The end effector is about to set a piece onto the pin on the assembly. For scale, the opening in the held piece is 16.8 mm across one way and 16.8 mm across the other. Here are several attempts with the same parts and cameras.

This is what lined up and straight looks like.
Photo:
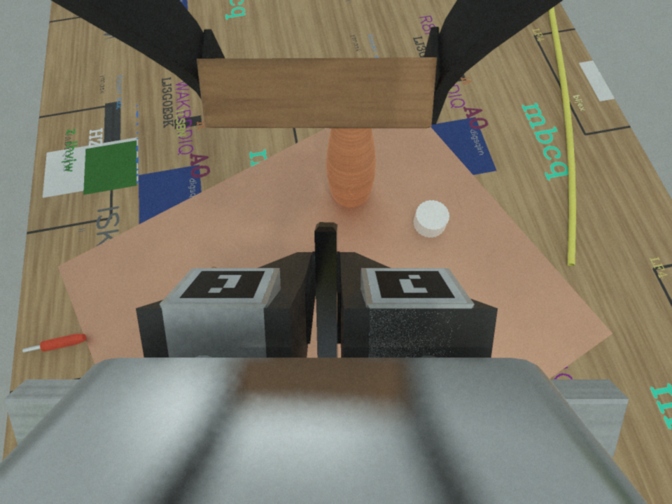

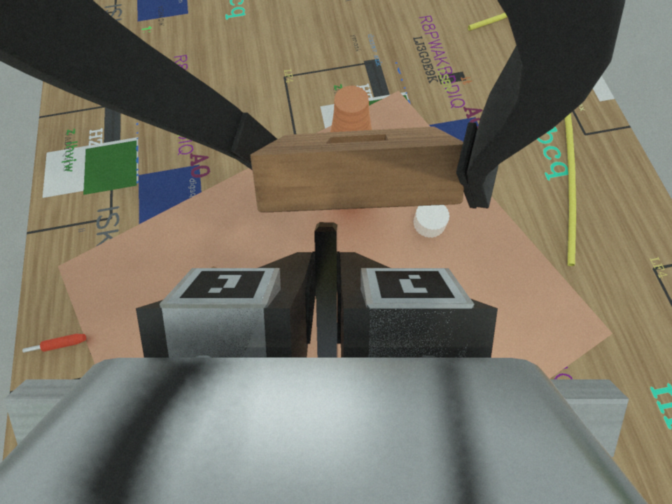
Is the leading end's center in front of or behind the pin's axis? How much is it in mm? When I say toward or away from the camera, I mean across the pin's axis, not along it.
3.2 mm behind

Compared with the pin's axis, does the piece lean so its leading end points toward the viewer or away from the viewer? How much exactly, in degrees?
2 degrees toward

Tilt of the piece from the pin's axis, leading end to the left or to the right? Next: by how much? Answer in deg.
3 degrees right

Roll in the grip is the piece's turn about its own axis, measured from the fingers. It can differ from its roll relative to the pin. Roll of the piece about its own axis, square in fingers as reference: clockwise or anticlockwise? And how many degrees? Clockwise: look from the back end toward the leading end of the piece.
25 degrees anticlockwise
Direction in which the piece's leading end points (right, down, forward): [0.06, 0.93, 0.35]

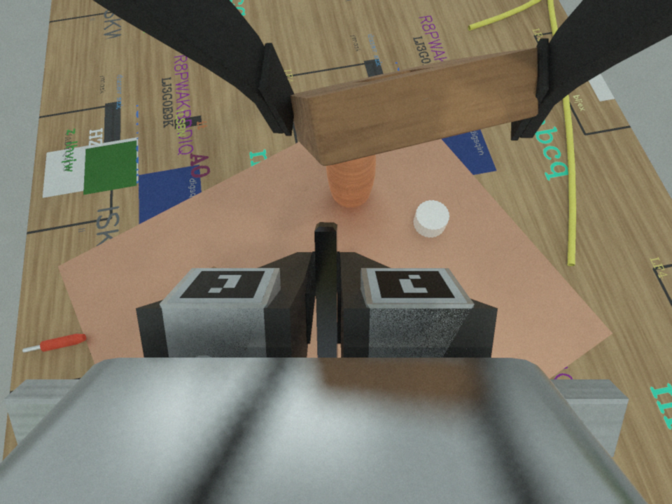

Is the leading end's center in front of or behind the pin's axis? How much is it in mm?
1.1 mm in front

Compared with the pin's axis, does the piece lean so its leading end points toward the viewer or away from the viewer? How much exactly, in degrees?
1 degree away

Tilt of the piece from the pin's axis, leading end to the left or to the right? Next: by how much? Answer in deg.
11 degrees right

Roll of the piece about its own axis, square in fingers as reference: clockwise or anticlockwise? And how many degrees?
21 degrees anticlockwise
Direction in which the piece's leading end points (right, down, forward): [0.20, 0.90, 0.39]

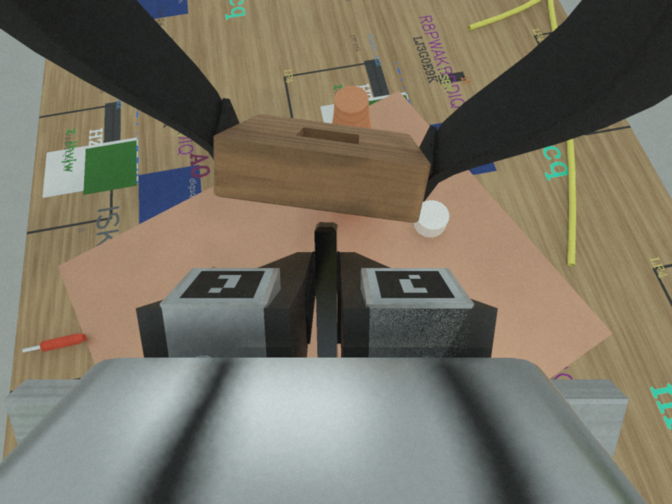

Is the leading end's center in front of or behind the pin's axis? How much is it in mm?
2.1 mm behind

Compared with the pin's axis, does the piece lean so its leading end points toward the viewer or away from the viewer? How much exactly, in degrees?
2 degrees away

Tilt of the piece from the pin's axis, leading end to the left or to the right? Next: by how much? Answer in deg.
7 degrees left

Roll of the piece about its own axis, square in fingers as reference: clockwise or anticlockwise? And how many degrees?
0 degrees
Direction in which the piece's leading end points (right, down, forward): [-0.12, 0.91, 0.41]

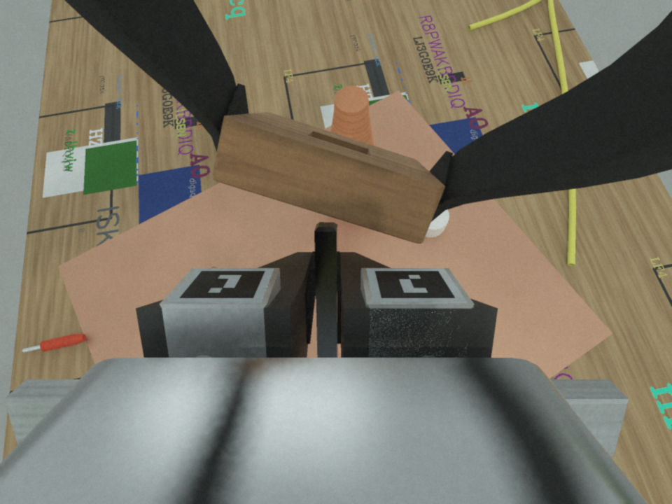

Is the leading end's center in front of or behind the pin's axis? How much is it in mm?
4.4 mm in front

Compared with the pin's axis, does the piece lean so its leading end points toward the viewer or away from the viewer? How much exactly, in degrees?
2 degrees toward

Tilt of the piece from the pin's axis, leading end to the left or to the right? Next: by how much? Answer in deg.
17 degrees left

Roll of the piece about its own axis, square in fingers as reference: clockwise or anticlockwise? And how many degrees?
0 degrees
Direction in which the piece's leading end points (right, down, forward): [-0.29, 0.90, 0.33]
